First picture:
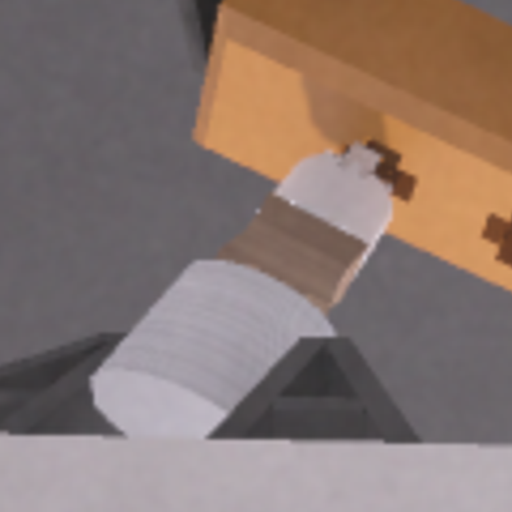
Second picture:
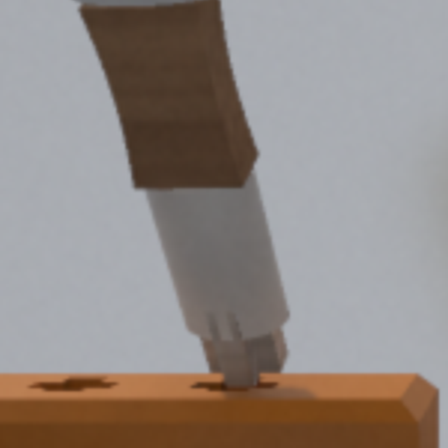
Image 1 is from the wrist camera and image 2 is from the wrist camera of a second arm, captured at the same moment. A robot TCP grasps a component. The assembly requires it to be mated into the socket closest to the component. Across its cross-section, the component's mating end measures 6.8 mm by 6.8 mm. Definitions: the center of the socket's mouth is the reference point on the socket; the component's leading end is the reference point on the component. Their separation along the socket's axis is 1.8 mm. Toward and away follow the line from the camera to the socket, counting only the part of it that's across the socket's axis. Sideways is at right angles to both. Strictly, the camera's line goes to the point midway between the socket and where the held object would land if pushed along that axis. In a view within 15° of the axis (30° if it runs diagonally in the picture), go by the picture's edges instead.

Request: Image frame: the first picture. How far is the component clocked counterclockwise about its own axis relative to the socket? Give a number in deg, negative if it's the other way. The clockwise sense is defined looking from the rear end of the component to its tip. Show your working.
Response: Across its tip, its midline runs from x=320, y=161 to x=386, y=196
Matched to the socket, that would run from x=319, y=164 to x=388, y=193
So it's rolled about 5° clockwise
Answer: -5
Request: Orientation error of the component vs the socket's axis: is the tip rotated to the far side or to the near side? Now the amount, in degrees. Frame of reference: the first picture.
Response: 29 deg to the far side
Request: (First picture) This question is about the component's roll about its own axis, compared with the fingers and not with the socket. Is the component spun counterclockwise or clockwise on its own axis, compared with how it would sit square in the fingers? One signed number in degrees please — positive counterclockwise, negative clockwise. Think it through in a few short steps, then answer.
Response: Across its tip, its midline runs from x=320, y=161 to x=386, y=196
Square in the fingers, that would run from x=316, y=178 to x=390, y=179
So it's rolled about 29° clockwise
Answer: -29
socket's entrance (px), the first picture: x=375, y=173
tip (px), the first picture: x=353, y=179
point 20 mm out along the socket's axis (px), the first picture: x=284, y=320
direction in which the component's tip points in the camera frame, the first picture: [0.02, -0.35, 0.94]
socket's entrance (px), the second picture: x=235, y=384
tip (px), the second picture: x=250, y=365
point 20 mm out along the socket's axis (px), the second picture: x=223, y=162
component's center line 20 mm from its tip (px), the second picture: x=197, y=171
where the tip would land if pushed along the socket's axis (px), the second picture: x=251, y=384
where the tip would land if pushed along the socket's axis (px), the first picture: x=361, y=166
